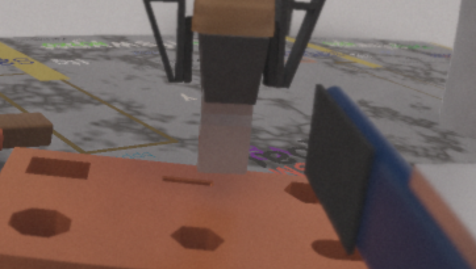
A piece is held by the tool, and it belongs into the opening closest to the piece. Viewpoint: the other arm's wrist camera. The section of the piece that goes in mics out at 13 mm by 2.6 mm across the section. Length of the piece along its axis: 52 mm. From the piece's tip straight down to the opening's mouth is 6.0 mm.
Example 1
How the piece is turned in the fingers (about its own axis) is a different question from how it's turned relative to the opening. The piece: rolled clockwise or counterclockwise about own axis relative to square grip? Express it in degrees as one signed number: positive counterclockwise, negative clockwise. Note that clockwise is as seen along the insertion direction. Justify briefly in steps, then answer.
Across its bottom, its midline runs from (198, 170) to (244, 172)
Square in the fingers, that would run from (198, 170) to (244, 172)
So it's rolled about 0°
Answer: 0
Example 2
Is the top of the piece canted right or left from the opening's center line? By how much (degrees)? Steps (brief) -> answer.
Bottom at (221, 171)
30 mm back along its center line: (230, 59)
If it were straight, that would be at (238, 60)
The difference has a component of 8.5 px left
At about 4.02 px/mm, that's 8.5 / 4.02 = 2.1 mm
Its top leans asin(2.1 / 30) = 4° that way, so its bottom points right
Answer: Left, 4 deg
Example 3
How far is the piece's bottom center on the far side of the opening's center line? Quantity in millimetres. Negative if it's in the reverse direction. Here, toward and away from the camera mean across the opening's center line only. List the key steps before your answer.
Bottom at (221, 171), opening at (188, 180)
Gap along the axis ≈ 6.0 mm
Pushed straight in, it lands at (217, 192)
Its miss has a component of 6.8 px towards the camera
Scale that way ≈ 1.41 px/mm
Offset = 6.8 / 1.41 = 4.8 mm
Answer: -4.8
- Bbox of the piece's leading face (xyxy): [197, 169, 245, 174]
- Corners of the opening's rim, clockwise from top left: (163, 176), (211, 181), (212, 185), (164, 180)
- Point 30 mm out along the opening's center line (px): (203, 74)
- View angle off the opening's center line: 68 deg
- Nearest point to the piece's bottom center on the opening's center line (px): (191, 160)
